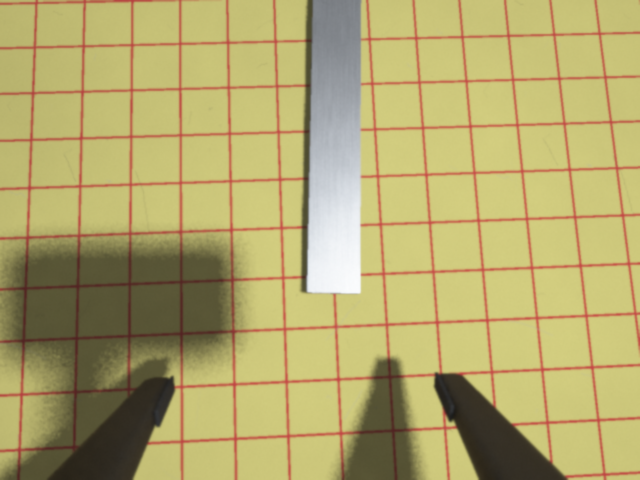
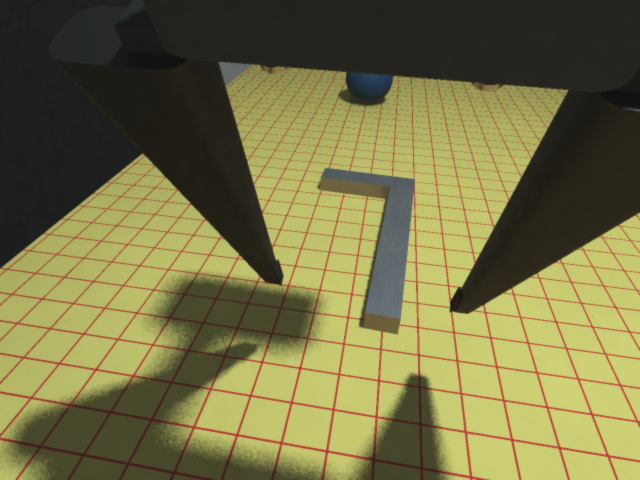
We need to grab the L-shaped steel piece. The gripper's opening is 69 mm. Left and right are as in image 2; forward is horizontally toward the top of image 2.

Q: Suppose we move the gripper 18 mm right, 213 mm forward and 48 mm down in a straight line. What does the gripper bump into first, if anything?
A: The L-shaped steel piece
